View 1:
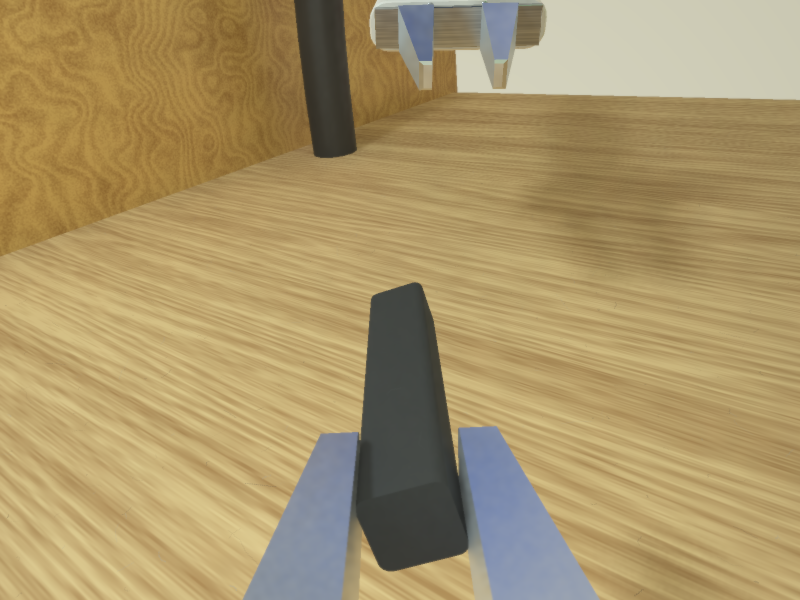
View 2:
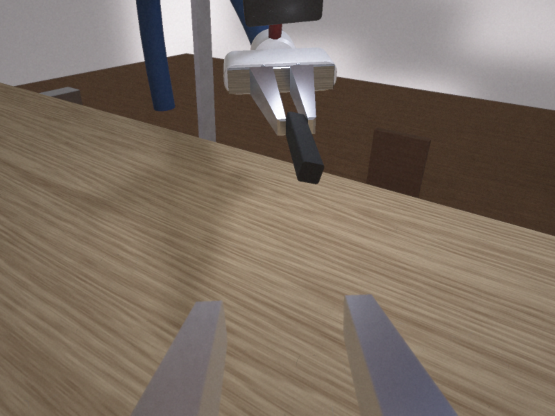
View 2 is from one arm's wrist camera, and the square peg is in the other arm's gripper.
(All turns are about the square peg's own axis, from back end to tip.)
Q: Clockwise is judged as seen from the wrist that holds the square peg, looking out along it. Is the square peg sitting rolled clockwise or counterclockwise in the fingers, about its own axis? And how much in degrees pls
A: Counterclockwise, 15°
